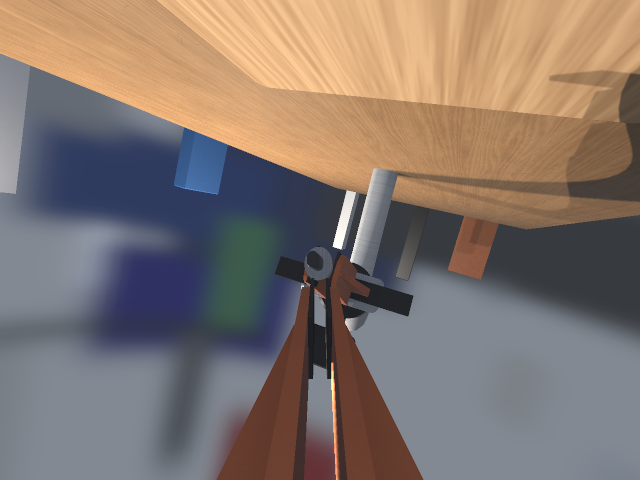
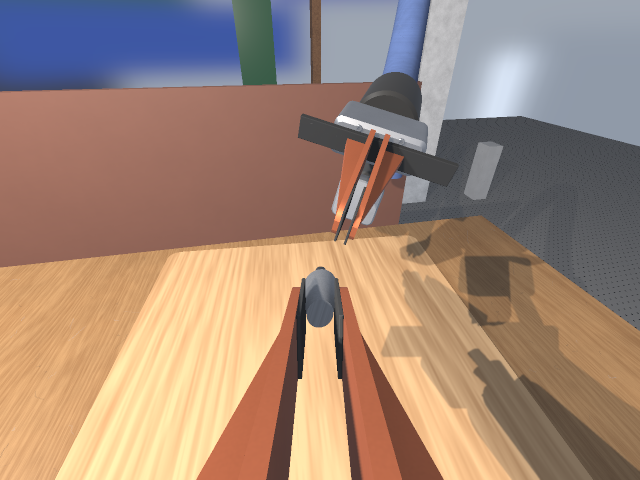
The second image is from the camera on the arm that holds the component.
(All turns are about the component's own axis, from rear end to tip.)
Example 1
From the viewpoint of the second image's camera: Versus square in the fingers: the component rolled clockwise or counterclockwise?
clockwise
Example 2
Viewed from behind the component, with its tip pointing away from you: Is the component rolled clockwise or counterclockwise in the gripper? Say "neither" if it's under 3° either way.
clockwise
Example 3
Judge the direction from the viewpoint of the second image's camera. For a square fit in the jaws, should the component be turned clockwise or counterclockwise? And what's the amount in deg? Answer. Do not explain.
16° counterclockwise
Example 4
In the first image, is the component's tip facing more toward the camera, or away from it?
toward
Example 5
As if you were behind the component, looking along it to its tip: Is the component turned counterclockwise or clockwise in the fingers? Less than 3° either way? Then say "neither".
clockwise
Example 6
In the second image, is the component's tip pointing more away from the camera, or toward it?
away
